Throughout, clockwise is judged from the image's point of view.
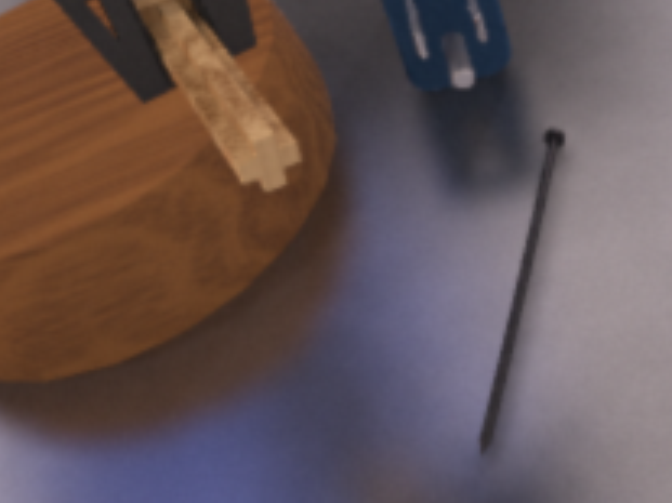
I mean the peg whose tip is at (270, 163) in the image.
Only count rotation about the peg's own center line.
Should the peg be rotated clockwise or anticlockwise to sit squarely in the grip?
anticlockwise

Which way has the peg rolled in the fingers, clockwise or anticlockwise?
clockwise

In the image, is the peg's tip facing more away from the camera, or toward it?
toward
